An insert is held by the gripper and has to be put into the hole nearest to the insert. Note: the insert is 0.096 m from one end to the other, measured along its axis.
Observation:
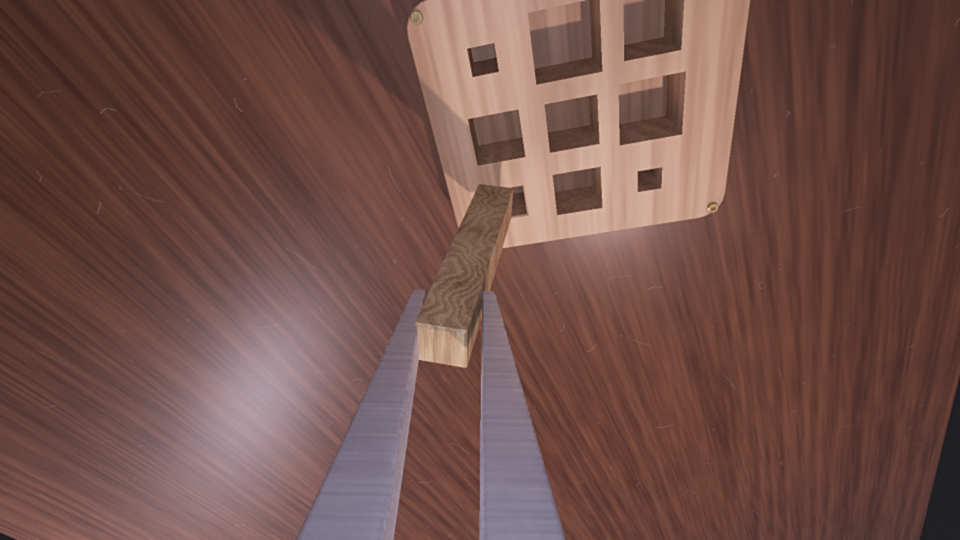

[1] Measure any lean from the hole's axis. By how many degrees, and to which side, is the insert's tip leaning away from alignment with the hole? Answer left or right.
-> 11 degrees, right

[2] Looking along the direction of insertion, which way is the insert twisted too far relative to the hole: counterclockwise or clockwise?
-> clockwise

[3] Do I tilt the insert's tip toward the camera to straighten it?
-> Yes.

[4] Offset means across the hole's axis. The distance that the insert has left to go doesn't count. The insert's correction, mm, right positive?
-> 6.3 mm

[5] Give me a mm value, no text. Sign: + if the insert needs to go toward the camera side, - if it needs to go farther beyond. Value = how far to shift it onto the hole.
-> -8.4

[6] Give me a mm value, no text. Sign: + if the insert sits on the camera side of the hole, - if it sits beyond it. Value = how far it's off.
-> 8.4
